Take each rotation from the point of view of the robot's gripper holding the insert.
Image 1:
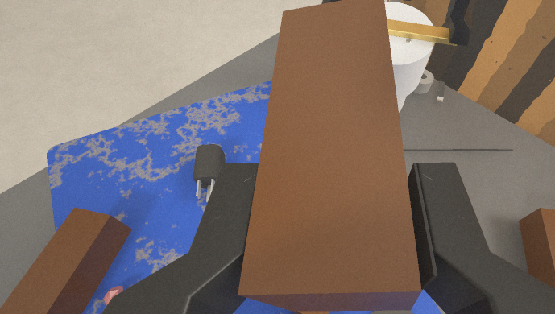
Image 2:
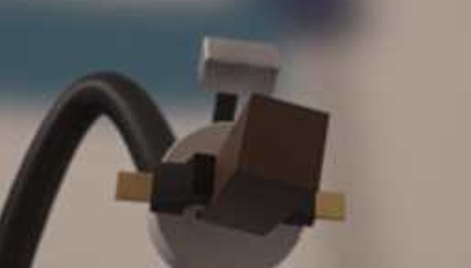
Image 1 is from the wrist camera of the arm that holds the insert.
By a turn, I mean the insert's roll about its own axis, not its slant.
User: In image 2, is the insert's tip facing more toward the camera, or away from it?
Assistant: Toward
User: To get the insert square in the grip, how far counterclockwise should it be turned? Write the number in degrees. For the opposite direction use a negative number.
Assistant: -10
